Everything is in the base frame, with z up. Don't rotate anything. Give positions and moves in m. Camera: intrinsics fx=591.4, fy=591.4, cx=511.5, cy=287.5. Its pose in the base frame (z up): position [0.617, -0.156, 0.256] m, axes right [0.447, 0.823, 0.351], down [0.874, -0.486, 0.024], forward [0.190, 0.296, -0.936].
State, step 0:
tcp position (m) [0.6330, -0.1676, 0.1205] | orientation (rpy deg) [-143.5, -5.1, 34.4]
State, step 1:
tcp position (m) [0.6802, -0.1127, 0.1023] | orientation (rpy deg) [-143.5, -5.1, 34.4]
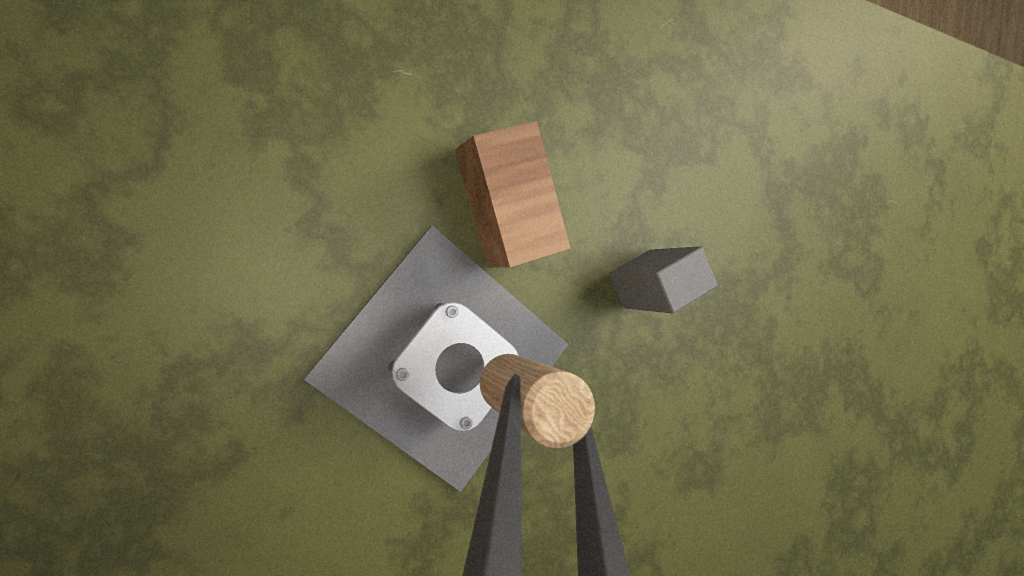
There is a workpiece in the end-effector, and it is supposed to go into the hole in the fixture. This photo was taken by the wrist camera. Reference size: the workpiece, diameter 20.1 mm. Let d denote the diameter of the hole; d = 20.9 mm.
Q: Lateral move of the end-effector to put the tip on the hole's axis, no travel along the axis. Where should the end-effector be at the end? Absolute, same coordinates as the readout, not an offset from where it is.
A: [0.6782, -0.1182, 0.1023]
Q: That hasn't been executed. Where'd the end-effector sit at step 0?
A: [0.6330, -0.1676, 0.1205]
